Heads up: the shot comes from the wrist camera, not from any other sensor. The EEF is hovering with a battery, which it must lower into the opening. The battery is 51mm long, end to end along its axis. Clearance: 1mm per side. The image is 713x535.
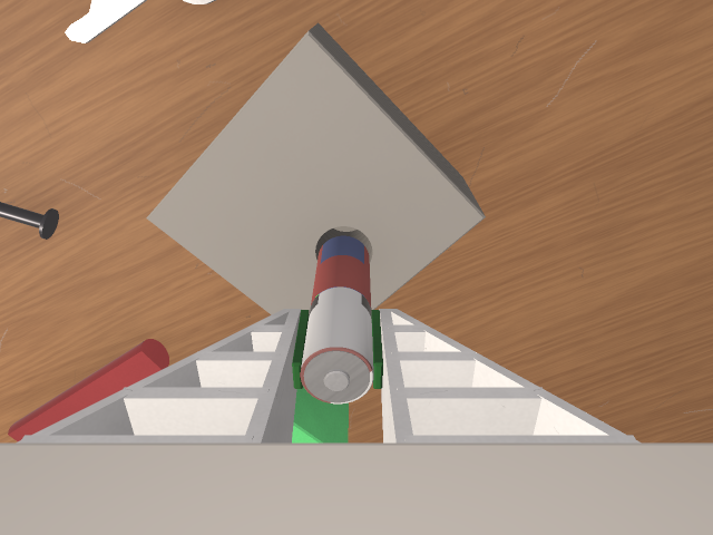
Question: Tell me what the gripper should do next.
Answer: It's lined up and straight, so push it straight in.
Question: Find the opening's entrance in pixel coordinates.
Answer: [344, 252]
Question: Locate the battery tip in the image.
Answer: [343, 258]
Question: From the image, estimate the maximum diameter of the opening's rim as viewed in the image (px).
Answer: 57 px
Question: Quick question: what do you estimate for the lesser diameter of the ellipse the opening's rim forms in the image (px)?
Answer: 51 px
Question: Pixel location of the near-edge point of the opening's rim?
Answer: [345, 226]
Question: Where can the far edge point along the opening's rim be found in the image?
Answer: [342, 277]
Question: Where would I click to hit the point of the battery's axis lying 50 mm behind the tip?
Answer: [337, 377]
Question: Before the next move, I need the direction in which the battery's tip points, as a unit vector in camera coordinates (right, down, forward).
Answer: [0.00, -0.48, 0.88]
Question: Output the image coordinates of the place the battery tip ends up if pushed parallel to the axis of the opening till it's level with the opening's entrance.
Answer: [344, 254]
